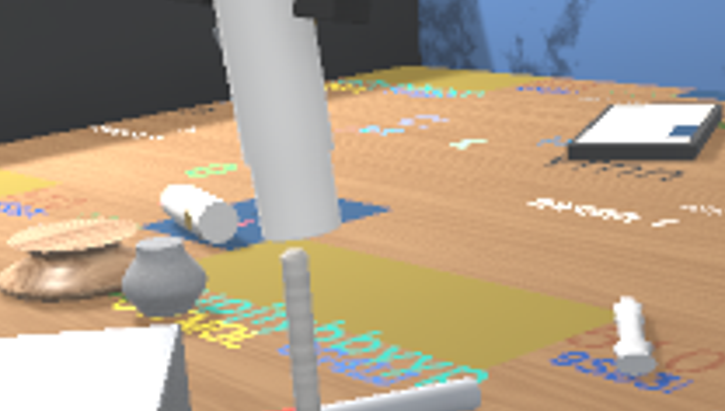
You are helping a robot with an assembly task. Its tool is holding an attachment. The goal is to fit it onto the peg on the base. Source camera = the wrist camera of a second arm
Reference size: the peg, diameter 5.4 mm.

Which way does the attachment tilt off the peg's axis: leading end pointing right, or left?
Right

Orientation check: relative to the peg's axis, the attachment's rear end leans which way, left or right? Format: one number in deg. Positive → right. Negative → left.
-5

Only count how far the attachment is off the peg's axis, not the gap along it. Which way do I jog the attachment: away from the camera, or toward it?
away

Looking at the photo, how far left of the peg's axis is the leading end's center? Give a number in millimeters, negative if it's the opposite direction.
-1.9

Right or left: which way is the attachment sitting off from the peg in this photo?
right

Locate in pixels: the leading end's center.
(302, 231)

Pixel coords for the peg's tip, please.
(293, 250)

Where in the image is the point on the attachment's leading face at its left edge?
(262, 238)

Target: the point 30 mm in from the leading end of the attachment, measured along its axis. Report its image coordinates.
(272, 61)

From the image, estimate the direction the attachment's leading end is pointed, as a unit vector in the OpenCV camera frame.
[0.16, 0.94, 0.30]

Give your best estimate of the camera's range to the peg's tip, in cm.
29.6 cm

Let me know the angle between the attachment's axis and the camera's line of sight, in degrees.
79°

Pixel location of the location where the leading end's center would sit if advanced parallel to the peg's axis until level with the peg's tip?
(307, 292)

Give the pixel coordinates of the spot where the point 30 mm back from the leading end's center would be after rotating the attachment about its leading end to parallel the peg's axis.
(287, 60)
